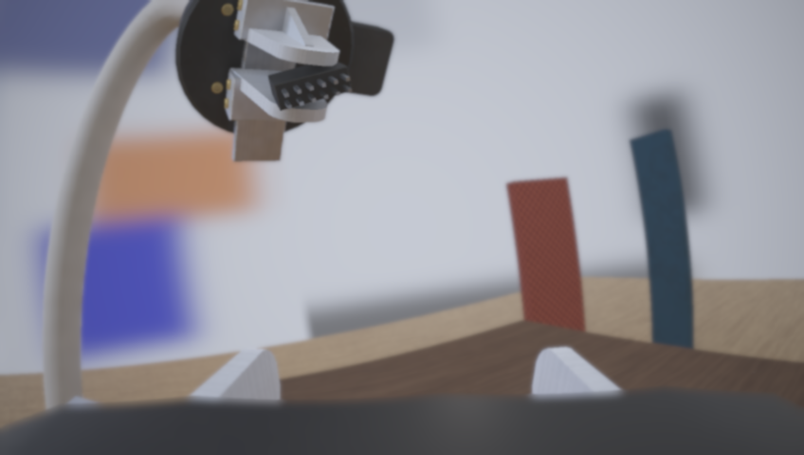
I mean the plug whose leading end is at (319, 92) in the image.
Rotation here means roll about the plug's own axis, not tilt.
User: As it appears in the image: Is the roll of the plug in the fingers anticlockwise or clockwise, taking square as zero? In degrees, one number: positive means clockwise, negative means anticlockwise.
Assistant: -21
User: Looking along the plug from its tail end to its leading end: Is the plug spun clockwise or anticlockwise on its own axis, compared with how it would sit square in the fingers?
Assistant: Clockwise
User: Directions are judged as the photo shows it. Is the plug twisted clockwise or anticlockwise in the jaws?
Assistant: Anticlockwise
